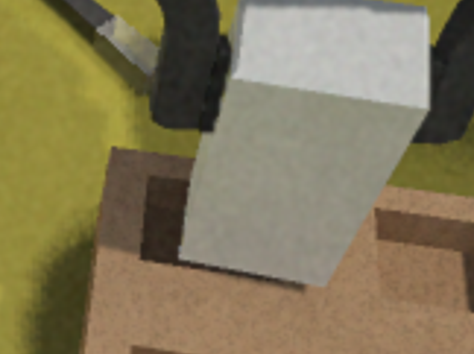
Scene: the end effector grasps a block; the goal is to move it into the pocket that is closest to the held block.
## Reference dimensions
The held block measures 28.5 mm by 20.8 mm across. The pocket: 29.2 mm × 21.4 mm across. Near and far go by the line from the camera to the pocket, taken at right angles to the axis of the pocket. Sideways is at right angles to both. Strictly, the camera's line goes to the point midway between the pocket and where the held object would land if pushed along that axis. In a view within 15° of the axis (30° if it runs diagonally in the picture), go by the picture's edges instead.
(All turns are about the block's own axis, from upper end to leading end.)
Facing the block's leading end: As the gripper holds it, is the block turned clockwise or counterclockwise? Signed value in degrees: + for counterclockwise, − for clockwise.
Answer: 11.1

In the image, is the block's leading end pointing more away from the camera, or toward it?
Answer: Away

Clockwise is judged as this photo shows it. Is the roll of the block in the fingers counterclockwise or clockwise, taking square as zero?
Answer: Clockwise

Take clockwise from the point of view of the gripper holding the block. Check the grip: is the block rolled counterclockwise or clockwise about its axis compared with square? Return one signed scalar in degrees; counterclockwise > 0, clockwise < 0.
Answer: -11.1
